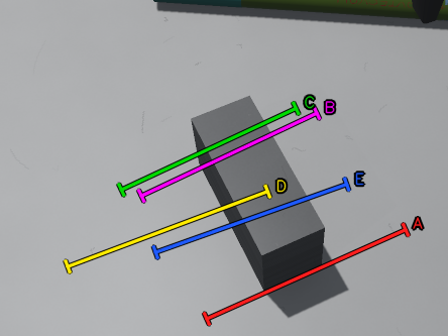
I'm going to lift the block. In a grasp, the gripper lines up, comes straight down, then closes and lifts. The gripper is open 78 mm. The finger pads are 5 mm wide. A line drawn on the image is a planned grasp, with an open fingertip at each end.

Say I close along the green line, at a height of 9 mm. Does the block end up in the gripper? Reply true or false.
true
